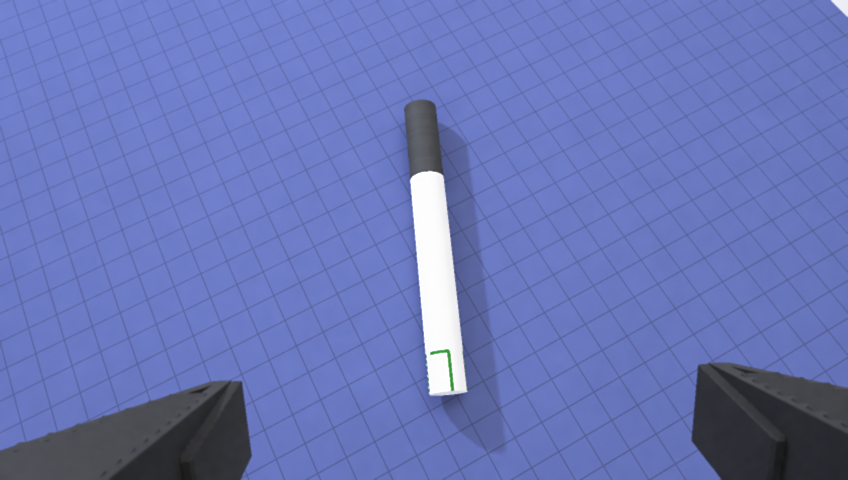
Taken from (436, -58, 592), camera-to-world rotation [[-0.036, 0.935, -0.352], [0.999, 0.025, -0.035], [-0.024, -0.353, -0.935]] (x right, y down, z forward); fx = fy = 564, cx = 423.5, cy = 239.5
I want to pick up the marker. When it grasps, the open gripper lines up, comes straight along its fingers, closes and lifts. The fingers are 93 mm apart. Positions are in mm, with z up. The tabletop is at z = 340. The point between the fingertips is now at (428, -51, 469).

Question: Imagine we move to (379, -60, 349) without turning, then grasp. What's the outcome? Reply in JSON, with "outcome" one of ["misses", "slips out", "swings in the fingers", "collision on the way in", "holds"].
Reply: {"outcome": "holds"}

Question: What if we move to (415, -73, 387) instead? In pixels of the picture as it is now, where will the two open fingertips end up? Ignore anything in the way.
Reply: (266, 390) and (528, 380)

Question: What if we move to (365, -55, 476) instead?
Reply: (259, 139) and (652, 123)

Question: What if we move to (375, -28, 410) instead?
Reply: (394, 266) and (669, 255)

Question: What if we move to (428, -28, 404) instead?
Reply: (384, 432) and (680, 422)
